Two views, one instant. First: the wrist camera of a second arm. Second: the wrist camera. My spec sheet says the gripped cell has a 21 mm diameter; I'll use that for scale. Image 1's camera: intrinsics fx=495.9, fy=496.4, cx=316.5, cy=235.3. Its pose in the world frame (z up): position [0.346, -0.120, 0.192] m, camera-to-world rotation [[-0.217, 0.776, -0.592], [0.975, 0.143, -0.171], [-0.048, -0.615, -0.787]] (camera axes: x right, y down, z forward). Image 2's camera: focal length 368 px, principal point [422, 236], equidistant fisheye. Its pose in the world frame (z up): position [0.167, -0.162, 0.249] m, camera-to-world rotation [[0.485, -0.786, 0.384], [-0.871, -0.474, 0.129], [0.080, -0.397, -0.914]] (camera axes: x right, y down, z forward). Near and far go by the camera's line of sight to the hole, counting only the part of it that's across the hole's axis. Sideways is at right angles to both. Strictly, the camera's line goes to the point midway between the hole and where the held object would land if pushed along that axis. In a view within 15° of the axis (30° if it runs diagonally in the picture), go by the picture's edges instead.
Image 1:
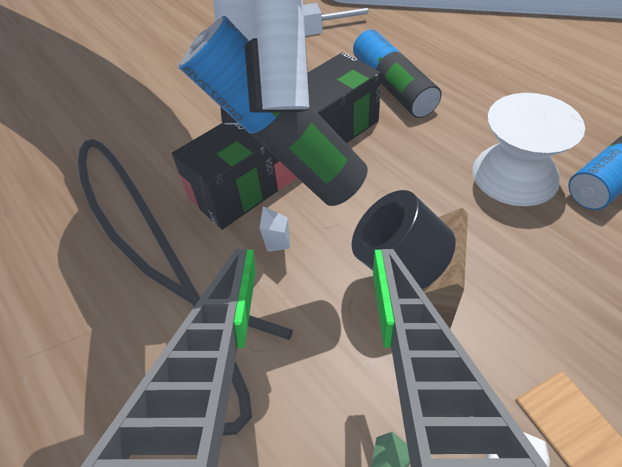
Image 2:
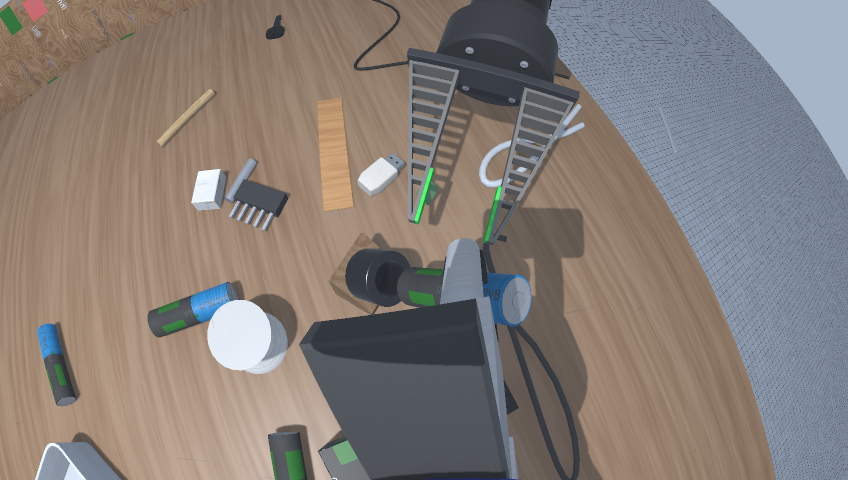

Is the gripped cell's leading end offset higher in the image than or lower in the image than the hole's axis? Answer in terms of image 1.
Higher

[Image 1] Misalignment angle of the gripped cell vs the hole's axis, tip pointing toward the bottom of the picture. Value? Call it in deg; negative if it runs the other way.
+3

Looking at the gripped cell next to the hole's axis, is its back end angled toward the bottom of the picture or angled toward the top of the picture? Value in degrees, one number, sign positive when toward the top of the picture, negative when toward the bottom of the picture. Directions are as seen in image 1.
+3

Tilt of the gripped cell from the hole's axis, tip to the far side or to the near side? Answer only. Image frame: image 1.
Far side
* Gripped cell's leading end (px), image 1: [345, 183]
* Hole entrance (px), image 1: [382, 224]
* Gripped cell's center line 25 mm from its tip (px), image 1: [300, 139]
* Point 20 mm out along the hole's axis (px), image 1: [348, 194]
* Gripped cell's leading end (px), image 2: [412, 286]
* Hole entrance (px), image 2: [390, 279]
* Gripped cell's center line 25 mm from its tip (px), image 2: [443, 290]
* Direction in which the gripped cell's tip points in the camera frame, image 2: [-0.61, 0.02, 0.79]
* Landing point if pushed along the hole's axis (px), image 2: [387, 280]
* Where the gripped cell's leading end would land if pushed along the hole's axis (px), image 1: [385, 219]
